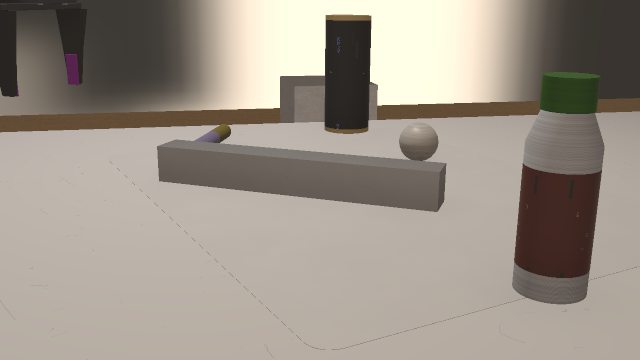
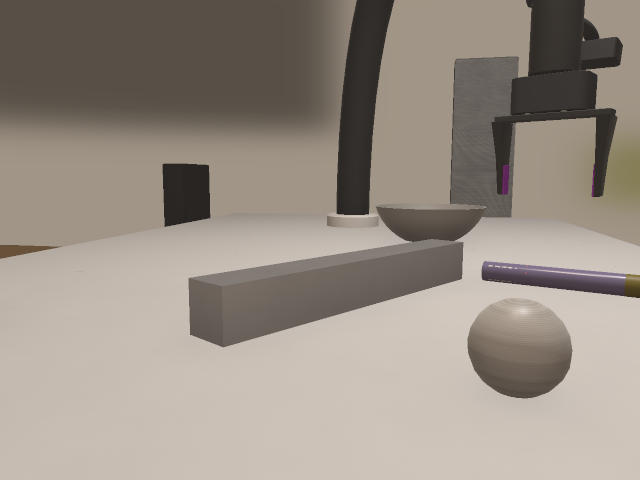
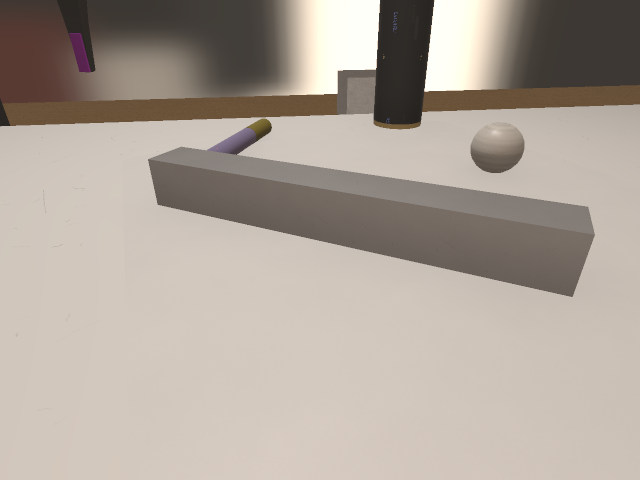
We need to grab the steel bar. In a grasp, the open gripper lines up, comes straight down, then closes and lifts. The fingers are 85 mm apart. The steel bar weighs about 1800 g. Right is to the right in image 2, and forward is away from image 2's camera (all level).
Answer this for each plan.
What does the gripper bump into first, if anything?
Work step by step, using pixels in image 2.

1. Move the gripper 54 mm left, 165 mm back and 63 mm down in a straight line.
Path of the gripper's tip: [547, 195] to [568, 292]
Height above the table: 66 mm to 3 mm
After 147 mm, a finger hits the marker at [627, 274].
Answer: The marker
